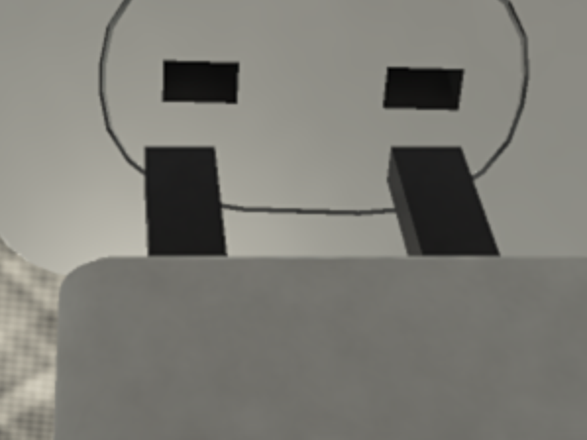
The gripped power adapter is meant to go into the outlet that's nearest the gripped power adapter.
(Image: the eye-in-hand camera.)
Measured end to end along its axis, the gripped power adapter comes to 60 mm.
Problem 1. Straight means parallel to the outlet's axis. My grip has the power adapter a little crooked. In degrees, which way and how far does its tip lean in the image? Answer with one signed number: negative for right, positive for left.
2°
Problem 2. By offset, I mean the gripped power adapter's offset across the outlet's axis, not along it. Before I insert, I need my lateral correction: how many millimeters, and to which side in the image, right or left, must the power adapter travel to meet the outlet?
2.0 mm, right
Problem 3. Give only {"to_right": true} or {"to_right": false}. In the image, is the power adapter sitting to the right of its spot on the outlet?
{"to_right": false}
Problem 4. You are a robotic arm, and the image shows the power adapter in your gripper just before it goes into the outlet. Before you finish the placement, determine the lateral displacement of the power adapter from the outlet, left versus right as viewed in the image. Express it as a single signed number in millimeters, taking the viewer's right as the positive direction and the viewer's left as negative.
-2.0 mm
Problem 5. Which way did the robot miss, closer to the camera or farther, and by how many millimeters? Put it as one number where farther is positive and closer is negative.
-2.1 mm
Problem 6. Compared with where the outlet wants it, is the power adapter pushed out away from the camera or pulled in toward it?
Pulled in
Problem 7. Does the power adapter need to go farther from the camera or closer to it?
Farther from the camera, by 2.1 mm.
